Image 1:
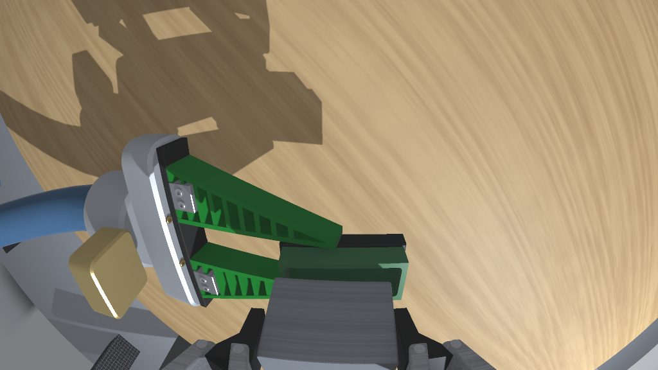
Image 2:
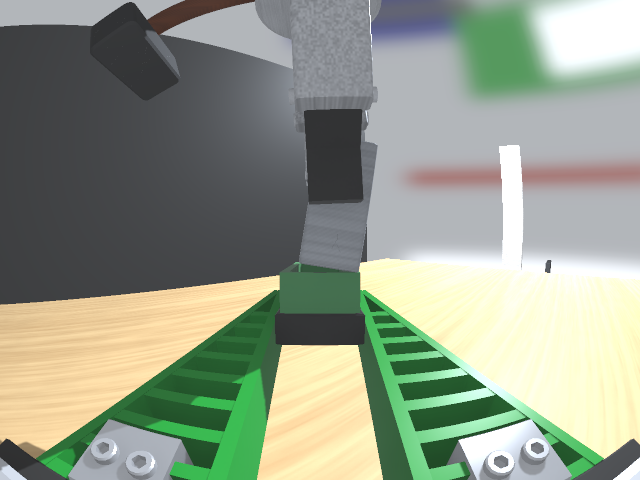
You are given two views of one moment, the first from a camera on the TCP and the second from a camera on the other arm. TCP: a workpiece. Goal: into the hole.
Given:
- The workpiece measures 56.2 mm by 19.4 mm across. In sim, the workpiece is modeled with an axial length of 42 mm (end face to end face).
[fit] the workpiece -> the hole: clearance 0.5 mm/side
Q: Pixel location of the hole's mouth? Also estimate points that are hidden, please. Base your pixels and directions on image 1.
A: [343, 284]
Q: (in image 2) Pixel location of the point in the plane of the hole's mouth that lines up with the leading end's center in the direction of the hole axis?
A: [327, 267]
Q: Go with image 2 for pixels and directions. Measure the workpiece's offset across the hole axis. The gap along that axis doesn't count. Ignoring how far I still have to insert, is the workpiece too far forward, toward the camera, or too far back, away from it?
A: It's too far forward.
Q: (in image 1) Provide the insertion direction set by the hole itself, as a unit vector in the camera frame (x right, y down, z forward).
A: [0.01, -0.41, 0.91]
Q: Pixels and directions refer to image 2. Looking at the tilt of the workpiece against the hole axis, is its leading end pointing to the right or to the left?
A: left
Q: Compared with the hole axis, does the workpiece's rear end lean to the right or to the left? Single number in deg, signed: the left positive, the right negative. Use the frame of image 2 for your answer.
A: -9
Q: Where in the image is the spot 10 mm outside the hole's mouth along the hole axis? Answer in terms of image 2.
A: [320, 242]
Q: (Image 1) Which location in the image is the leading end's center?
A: [332, 292]
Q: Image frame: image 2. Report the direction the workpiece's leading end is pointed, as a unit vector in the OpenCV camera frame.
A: [-0.16, 0.99, 0.02]
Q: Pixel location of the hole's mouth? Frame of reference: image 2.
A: [320, 266]
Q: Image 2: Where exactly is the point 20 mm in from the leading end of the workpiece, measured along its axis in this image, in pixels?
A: [334, 211]
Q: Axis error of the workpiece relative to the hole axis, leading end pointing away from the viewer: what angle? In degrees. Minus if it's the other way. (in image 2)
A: 3
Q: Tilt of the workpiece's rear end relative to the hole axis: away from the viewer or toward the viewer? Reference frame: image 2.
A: toward
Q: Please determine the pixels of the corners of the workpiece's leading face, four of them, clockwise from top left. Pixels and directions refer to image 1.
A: [273, 276], [391, 281], [386, 303], [279, 299]
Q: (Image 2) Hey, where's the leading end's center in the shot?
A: [327, 260]
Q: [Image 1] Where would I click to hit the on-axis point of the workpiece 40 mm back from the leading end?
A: [327, 366]
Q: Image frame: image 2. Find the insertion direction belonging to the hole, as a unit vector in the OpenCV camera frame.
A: [0.00, 1.00, -0.02]
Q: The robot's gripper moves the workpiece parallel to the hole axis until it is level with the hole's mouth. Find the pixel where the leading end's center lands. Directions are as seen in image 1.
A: [332, 288]
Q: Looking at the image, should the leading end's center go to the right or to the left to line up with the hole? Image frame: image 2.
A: left
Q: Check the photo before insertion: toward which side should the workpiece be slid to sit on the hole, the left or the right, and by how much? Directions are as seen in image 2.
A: The left, 2.9 mm
